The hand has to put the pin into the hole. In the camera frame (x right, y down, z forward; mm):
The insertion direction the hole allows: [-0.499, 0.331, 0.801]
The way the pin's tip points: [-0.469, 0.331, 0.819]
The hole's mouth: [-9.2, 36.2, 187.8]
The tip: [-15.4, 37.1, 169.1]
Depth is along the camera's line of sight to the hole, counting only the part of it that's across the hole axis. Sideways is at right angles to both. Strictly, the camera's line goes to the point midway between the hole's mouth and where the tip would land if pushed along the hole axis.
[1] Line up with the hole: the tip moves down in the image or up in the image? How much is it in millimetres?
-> Up, 1.8 mm
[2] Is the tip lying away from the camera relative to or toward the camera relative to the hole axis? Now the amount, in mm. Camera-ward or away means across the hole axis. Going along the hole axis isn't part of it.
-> Toward, 15.9 mm
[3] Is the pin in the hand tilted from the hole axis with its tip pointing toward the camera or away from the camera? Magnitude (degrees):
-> Away, 2°
